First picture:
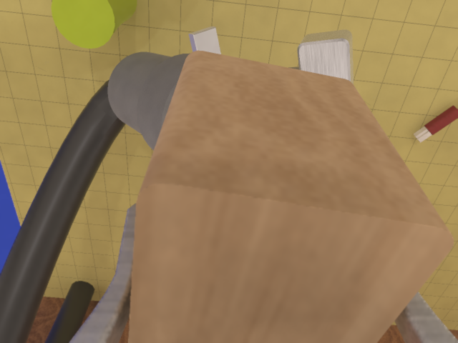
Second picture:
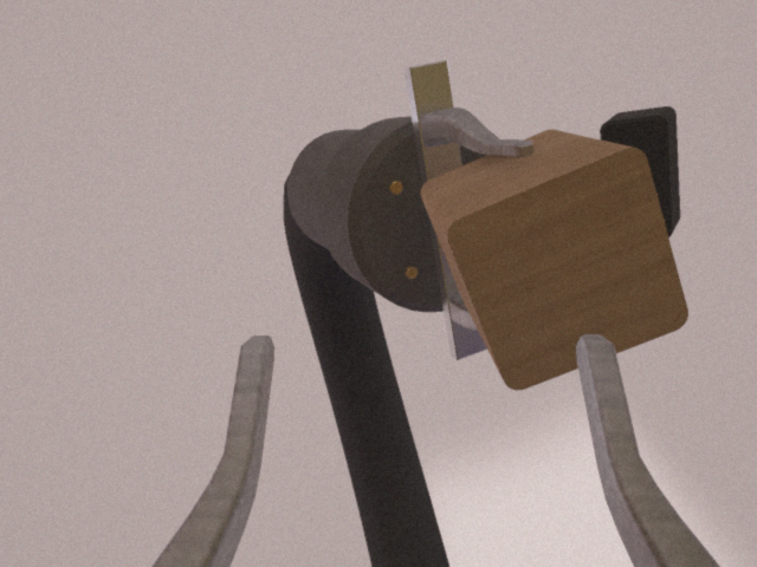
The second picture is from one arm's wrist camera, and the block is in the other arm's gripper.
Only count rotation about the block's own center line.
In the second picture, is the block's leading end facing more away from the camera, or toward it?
toward
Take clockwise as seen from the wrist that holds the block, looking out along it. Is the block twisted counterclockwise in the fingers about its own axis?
no
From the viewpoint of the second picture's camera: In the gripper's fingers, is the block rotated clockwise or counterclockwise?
counterclockwise
